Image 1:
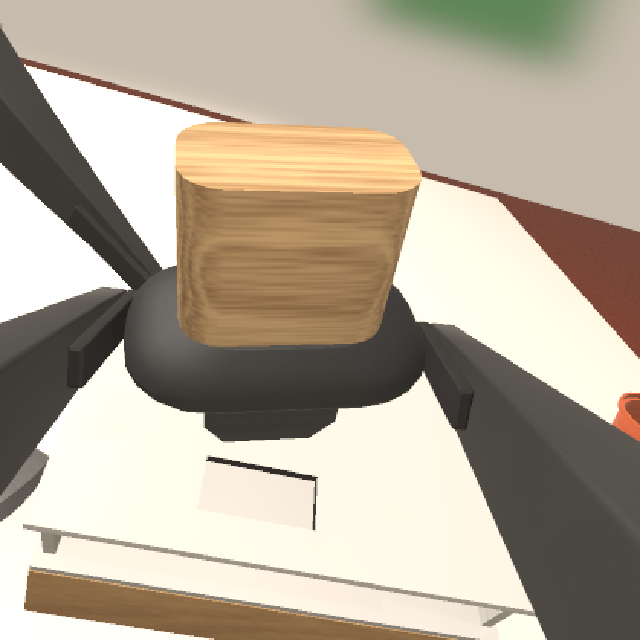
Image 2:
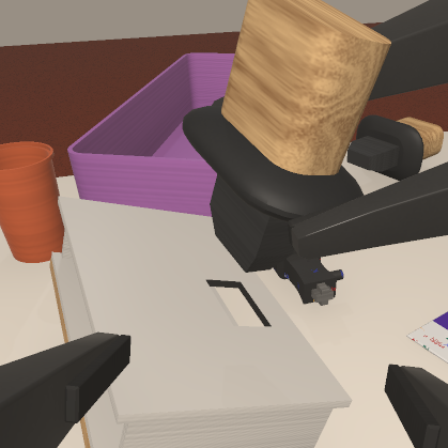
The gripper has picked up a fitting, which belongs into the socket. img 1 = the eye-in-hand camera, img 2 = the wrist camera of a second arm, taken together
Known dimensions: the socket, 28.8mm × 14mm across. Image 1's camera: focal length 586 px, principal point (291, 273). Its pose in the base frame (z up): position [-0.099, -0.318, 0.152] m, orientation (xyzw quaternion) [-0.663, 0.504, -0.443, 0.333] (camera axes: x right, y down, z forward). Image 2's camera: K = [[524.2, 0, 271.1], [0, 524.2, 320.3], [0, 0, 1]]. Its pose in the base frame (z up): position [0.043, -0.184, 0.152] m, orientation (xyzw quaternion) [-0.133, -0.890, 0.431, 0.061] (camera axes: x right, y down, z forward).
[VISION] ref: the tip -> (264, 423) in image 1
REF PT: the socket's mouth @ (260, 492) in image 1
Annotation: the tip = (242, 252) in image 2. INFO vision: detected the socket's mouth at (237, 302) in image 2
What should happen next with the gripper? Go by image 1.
Tilt the fitting's back end 9 degrees right, pivoting on its tip. Twist it 11 degrees clockwise, as seen from its back end. Move the fitting 5.4 mm right and 4.9 mm toward the camera. Then slide it straight in.

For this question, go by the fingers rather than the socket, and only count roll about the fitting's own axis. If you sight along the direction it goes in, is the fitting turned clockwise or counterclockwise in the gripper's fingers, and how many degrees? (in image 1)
Counterclockwise, 11 degrees

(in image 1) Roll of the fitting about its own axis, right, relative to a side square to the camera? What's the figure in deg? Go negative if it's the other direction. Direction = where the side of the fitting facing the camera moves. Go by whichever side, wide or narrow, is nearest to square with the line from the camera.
11
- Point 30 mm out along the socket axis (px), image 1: (289, 428)
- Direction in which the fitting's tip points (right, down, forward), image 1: [-0.11, 0.77, 0.63]
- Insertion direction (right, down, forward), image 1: [-0.24, 0.70, 0.67]
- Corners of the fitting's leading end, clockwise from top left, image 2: (215, 235), (239, 233), (270, 269), (245, 272)
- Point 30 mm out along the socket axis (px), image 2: (263, 221)
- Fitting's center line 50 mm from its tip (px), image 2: (294, 91)
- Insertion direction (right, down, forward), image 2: [-0.30, 0.82, 0.48]
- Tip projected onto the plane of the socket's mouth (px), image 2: (224, 307)
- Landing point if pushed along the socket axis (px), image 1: (247, 466)
